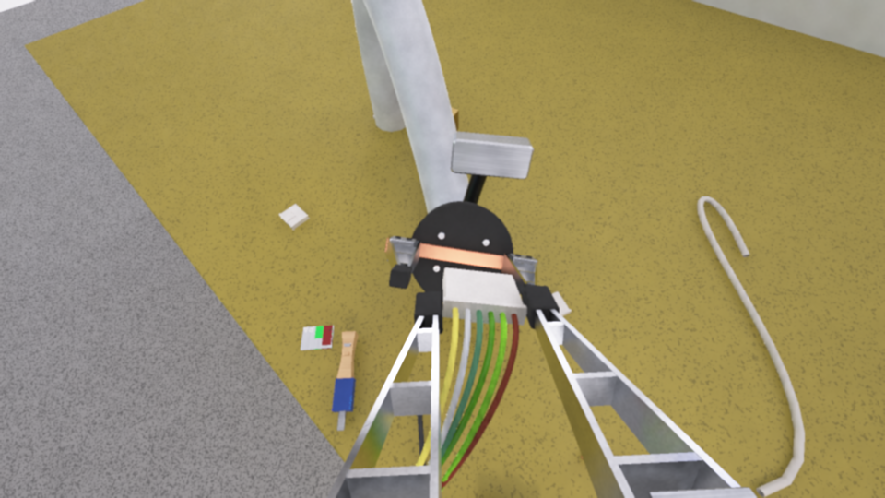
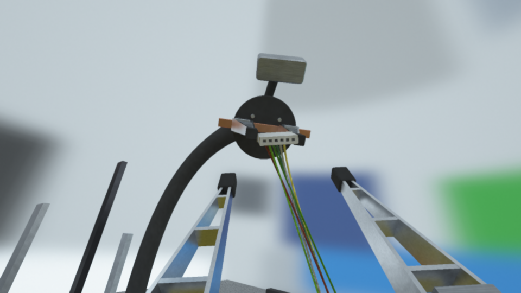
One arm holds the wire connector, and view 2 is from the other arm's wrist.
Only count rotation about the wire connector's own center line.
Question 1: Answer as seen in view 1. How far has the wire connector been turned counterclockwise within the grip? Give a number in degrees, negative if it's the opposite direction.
-11

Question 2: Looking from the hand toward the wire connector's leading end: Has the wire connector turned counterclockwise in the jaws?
no

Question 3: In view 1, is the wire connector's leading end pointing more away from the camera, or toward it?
away

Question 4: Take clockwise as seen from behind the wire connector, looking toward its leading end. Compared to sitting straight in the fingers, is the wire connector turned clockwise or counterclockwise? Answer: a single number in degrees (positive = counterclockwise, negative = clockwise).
-11

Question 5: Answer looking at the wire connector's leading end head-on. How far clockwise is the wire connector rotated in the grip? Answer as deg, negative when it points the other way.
-11
